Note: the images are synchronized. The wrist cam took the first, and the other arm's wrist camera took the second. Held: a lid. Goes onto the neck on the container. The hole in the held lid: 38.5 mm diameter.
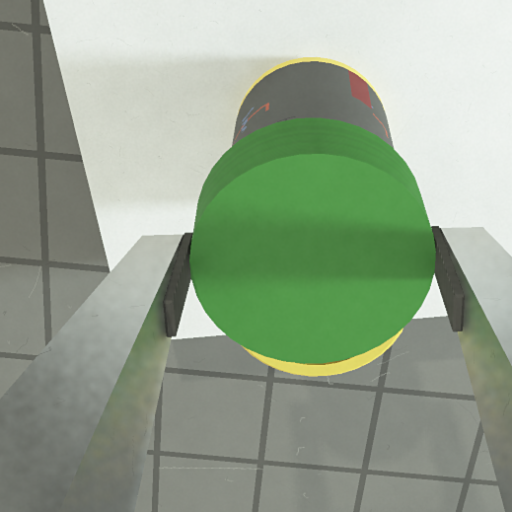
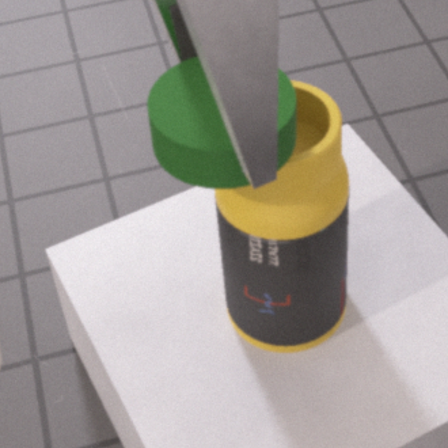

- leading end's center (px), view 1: (309, 223)
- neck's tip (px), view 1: (316, 301)
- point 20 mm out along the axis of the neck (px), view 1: (318, 364)
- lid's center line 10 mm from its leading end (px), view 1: (311, 251)
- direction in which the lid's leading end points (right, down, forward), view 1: [0.01, -0.52, 0.85]
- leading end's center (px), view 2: (224, 138)
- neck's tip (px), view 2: (279, 120)
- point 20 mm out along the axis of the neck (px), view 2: (276, 67)
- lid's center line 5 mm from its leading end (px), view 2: (223, 125)
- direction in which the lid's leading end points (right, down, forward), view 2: [0.03, 0.74, 0.67]
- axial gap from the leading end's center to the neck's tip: 0.0009 m
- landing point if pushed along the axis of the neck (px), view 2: (224, 140)
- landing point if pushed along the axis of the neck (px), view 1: (309, 221)
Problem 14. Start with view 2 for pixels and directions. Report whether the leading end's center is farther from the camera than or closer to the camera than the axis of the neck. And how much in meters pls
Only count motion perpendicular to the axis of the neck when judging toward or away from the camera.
closer, 0.0071 m
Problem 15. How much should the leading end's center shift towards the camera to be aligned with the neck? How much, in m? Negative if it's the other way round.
-0.0071
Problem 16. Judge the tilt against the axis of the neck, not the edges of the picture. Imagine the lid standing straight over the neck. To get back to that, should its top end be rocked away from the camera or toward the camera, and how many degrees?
Toward the camera, 2 degrees.
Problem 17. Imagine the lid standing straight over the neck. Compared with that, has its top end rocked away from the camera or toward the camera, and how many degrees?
Away from the camera, 2 degrees.
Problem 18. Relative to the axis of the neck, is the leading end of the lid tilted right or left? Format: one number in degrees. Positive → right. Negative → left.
-1
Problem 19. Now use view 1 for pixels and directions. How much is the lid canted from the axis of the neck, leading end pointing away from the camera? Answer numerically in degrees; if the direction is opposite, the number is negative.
-1
